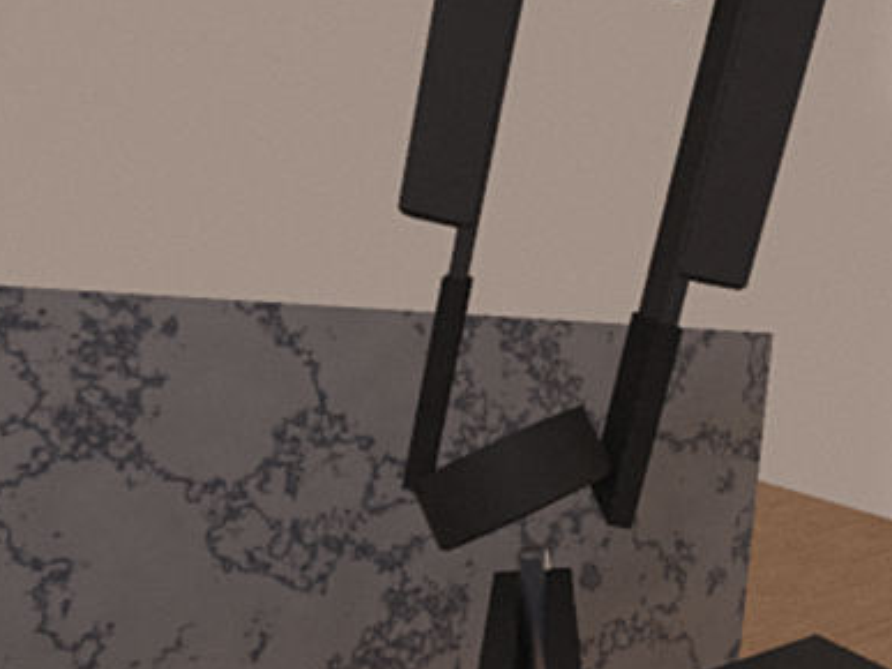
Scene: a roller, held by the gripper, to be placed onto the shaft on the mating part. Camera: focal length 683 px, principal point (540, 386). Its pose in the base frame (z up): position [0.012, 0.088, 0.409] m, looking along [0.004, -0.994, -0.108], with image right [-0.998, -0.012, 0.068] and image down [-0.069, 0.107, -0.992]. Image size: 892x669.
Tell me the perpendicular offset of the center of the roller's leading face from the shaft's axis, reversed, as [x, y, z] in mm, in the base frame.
[-0.2, -0.1, 0.0]
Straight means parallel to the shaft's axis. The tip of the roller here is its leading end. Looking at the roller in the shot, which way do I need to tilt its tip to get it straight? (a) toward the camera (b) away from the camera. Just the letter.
b
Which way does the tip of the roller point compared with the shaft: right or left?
Right
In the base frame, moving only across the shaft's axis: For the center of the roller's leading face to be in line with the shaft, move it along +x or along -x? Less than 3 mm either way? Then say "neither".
neither
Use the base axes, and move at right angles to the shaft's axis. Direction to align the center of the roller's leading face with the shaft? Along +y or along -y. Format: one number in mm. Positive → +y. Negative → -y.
-0.1
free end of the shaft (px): (531, 548)
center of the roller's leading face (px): (528, 510)
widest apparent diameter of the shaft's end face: 24 px
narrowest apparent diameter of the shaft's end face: 8 px
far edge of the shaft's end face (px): (531, 545)
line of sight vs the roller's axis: 87.5°
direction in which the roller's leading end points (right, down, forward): [0.43, 0.90, -0.11]
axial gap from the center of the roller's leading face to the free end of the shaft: 8.3 mm
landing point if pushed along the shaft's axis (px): (530, 549)
